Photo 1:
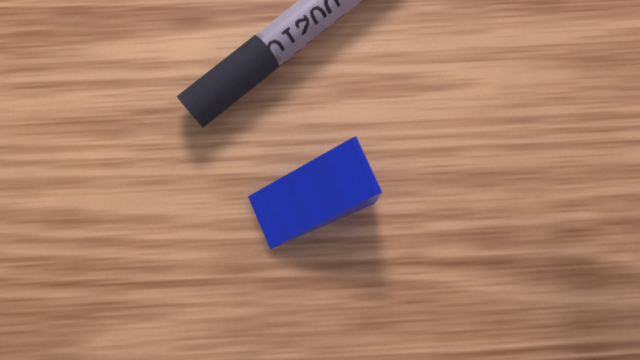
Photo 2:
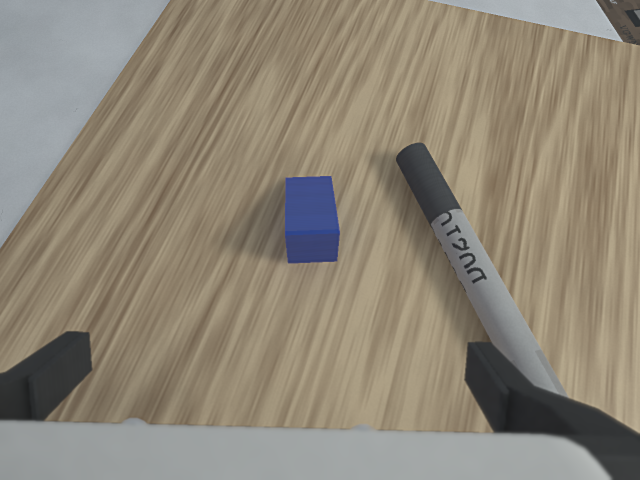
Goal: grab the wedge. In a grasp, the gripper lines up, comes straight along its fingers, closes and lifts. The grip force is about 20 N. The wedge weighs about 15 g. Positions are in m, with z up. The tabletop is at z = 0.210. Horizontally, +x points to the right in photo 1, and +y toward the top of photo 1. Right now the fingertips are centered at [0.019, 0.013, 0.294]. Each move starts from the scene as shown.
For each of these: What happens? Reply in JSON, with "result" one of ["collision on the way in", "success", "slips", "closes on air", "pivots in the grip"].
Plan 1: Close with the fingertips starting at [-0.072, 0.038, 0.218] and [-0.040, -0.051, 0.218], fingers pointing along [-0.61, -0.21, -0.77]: {"result": "success"}
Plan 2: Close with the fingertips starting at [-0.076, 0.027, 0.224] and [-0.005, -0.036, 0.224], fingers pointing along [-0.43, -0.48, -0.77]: {"result": "slips"}
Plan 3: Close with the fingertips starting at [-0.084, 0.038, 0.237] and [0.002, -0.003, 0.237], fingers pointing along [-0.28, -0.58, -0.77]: {"result": "closes on air"}
